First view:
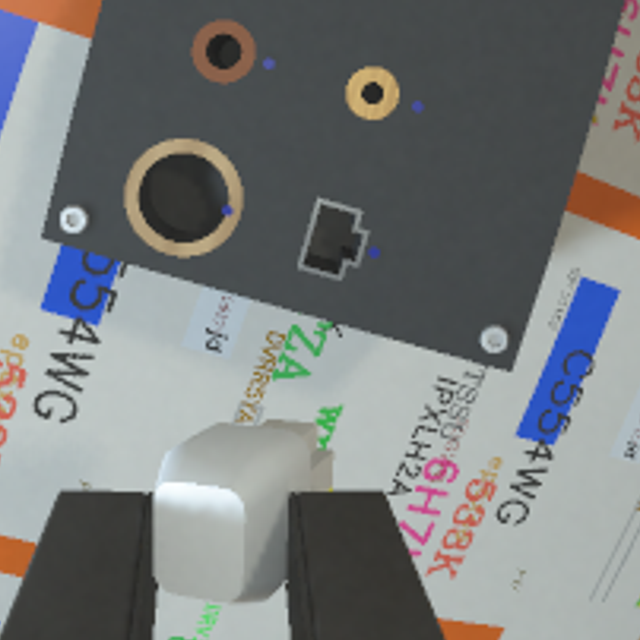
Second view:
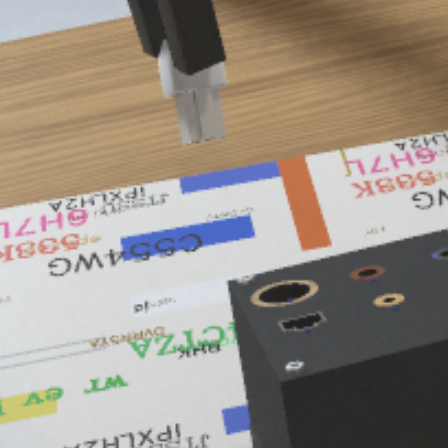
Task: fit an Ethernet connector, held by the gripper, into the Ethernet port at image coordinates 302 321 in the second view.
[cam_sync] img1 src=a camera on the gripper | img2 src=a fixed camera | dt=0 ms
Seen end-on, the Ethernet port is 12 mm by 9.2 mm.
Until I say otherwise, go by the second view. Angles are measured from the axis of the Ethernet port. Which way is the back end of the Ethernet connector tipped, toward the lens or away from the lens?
Away from the lens
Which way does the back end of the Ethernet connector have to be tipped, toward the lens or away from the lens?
Toward the lens
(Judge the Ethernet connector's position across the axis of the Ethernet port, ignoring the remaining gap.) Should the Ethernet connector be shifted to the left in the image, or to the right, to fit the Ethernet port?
It should be shifted to the right.
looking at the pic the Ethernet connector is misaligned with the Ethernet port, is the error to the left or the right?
to the left
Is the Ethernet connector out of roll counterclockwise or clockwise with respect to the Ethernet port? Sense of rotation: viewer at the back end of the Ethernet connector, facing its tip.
counterclockwise
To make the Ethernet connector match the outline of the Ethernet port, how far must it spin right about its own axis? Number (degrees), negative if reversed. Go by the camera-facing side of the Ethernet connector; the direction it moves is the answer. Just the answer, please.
-15
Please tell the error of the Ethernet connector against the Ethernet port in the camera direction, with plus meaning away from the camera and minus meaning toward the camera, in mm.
-2.7 mm
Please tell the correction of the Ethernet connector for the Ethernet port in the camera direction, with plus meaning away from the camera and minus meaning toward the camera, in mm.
+2.7 mm
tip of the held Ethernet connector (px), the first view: (292,463)
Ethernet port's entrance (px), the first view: (329,239)
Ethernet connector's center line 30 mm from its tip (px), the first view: (205,536)
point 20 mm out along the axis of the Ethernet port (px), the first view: (331,258)
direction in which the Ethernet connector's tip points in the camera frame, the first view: [0.36, -0.04, 0.93]
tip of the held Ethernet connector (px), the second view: (205,141)
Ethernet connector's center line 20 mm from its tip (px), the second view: (193,75)
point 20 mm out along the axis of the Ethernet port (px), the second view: (292,259)
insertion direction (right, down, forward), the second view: [0.13, 0.98, 0.15]
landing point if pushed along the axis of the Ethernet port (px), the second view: (237,337)
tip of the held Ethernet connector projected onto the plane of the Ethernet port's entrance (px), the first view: (299,342)
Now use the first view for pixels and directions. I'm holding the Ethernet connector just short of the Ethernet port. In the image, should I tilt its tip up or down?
Up
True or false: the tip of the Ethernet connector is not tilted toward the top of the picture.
True
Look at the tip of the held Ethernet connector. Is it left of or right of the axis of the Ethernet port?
left
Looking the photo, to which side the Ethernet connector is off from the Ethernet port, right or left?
Left
